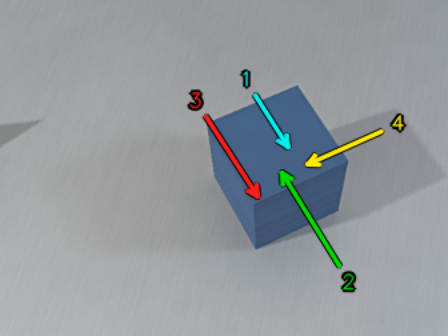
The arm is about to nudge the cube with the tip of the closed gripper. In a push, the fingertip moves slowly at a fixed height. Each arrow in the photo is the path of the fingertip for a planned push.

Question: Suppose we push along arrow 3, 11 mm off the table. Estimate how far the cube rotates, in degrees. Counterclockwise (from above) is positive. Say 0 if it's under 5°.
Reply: 40
